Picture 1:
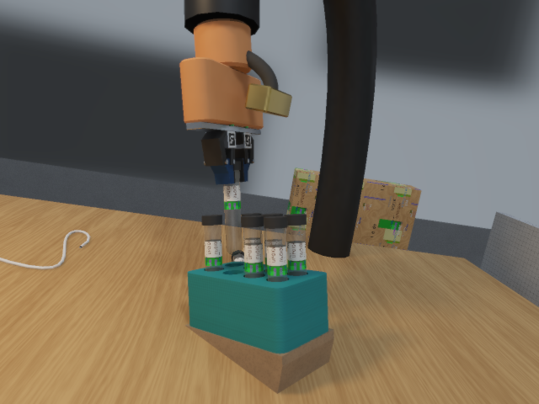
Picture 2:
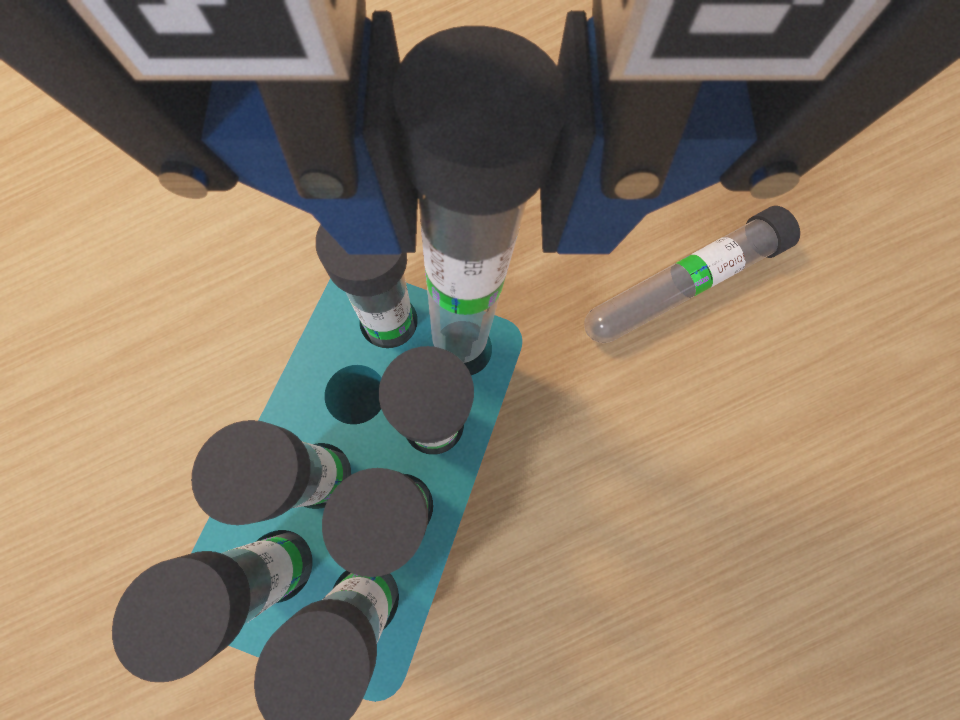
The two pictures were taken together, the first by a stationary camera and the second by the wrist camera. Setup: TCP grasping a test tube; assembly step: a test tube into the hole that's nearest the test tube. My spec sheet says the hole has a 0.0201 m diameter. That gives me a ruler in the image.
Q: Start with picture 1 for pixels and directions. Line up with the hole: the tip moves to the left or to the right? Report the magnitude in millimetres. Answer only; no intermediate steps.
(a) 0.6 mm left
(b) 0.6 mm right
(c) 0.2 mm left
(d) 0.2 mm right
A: a
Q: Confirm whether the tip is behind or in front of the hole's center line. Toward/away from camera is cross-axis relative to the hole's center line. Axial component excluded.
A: in front
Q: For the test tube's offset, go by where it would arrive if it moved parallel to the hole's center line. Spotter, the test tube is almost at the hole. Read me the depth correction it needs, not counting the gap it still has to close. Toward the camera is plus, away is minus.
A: -2.2 mm
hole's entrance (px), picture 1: (234, 264)
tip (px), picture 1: (234, 255)
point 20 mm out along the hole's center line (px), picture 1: (233, 245)
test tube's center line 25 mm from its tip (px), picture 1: (233, 231)
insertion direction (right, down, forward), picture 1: [0.04, 1.00, 0.03]
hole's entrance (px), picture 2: (463, 348)
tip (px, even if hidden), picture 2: (459, 343)
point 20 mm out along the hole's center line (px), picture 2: (465, 329)
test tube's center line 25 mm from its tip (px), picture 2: (461, 315)
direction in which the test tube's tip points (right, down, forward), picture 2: [-0.07, 0.27, 0.96]
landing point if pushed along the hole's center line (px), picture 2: (458, 352)
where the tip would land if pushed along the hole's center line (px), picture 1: (234, 265)
